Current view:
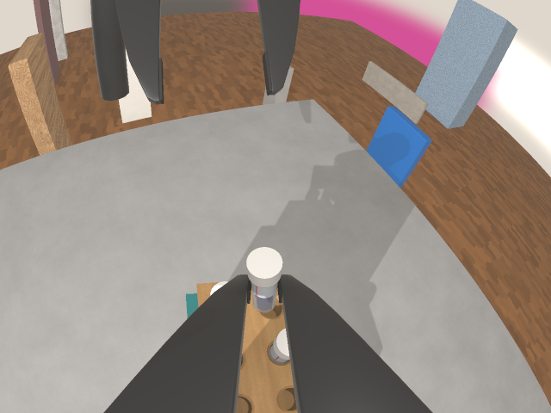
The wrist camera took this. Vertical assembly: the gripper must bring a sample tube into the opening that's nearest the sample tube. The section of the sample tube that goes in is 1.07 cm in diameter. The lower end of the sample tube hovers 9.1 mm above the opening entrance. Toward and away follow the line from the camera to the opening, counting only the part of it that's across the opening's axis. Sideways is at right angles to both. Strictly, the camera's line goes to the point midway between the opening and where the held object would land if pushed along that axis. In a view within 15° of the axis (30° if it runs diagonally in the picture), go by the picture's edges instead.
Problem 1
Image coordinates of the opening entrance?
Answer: [271, 306]

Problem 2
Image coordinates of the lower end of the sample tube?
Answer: [264, 302]

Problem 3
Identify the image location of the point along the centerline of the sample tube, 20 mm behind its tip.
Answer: [264, 286]

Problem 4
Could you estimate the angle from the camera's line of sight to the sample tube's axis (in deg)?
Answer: 21

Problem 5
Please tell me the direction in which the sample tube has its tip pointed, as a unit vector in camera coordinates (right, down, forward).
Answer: [-0.03, 0.64, 0.77]

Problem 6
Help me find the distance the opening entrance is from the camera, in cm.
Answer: 15.1 cm

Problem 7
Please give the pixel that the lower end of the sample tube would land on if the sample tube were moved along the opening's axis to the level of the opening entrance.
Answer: [261, 308]

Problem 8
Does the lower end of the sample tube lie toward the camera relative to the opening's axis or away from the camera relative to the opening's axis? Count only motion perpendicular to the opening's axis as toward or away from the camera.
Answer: Toward

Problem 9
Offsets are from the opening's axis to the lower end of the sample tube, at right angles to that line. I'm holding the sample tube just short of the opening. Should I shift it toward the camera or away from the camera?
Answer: I should shift it away from the camera.

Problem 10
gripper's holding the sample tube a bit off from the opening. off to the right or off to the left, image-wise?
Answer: to the left

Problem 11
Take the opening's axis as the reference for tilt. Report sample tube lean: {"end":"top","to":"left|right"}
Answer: {"end":"top","to":"left"}

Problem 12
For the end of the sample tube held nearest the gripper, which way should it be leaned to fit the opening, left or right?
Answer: right
